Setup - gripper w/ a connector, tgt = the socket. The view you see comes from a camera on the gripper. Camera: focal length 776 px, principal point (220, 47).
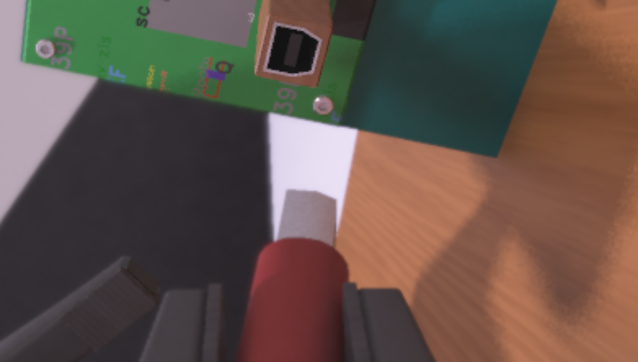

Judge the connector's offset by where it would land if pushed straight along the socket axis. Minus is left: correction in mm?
-1.8 mm

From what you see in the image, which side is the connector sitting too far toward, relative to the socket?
The right

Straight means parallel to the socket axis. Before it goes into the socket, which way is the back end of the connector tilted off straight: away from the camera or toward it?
The back end is tilted 4° away from the camera.

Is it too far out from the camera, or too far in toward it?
Too far out from the camera, 11.1 mm.

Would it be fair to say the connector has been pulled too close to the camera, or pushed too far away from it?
pushed

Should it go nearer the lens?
Yes

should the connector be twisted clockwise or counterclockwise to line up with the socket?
clockwise

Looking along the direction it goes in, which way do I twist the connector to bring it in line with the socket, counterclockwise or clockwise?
Twist it 13° clockwise.

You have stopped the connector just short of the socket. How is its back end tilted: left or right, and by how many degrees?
Left, 7°
